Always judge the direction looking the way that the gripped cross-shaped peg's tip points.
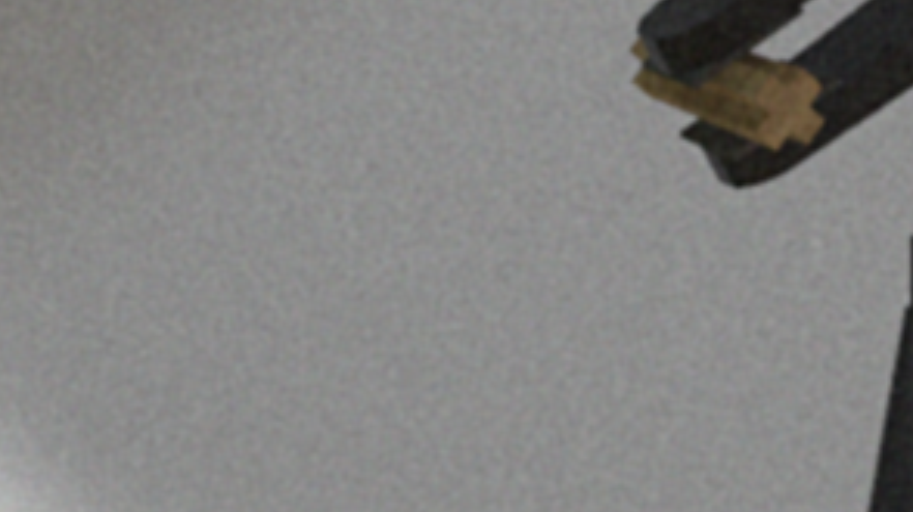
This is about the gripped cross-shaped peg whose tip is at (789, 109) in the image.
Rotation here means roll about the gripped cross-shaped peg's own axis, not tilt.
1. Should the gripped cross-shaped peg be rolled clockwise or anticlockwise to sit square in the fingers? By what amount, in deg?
Anticlockwise, 20°
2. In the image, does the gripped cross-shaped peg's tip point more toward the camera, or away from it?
Toward
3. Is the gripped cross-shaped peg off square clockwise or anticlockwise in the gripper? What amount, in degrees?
Clockwise, 20°
